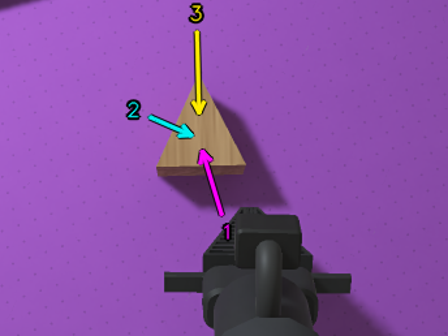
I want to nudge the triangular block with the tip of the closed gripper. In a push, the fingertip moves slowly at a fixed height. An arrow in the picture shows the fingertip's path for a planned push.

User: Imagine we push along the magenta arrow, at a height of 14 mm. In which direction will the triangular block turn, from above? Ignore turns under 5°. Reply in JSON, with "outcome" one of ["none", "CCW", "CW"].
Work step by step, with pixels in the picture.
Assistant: The push goes from (221, 214) to (202, 151).
In the picture, it goes mostly up.
The center of mass is at (199, 140).
The push's line passes through the center of mass.
Pushing up, through the center of mass, slides it with almost no turn.
Answer: {"outcome": "none"}
